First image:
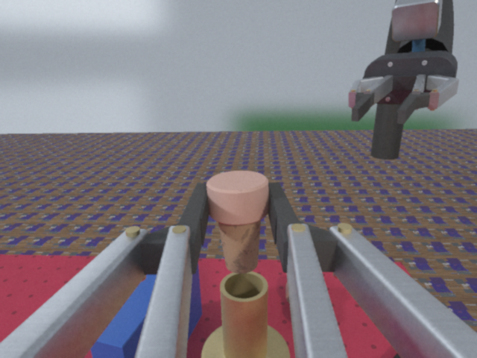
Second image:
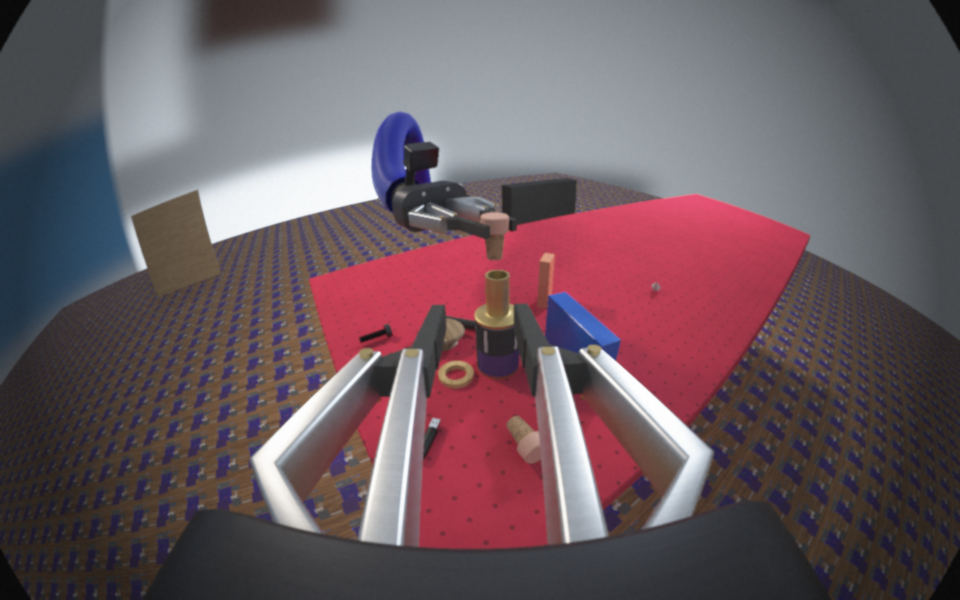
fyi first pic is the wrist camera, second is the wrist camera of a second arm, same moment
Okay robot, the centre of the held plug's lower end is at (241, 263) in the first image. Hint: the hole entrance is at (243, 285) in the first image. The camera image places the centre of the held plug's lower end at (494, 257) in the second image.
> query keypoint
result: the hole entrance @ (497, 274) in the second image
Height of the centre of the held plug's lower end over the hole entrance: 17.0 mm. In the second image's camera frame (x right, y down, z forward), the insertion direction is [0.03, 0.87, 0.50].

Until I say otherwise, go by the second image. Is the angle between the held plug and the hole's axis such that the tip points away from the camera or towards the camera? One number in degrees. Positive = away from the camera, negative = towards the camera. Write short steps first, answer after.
If it were straight, the held plug would be seen about 67° from end-on
It's seen about 68° from end-on
Its back end leans 68 - 67 = 1° away from the camera, so its tip points towards the camera
Final answer: -1
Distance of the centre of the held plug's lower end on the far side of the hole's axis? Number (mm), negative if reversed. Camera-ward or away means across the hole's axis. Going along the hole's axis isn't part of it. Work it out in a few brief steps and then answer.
The second image: tip at (494, 257), hole at (497, 274)
The first image: tip at (241, 263), hole at (243, 285)
Let g be the gap along the axis, d the offset away from the second image's camera, and s the offset to the right in the second image
s ≈ -2.8 mm
In the second image it looks 17.4 mm out along the axis: 0.9 g + 0.43 d = 17.4
In the first image it looks 9.9 mm out along the axis: 0.79 g - 0.49 d + 0.38 s = 9.9
Solving: g = 17.0 mm, d = 5.0 mm
Final answer: +5.0
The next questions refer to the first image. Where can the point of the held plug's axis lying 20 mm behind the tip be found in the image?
(239, 227)
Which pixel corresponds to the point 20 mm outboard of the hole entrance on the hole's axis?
(243, 252)
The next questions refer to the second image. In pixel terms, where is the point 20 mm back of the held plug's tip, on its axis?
(494, 238)
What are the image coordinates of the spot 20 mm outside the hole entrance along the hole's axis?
(497, 256)
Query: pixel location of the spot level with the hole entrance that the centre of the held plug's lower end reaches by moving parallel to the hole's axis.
(494, 272)
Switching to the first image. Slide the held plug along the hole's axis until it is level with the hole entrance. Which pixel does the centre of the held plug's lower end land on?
(242, 292)
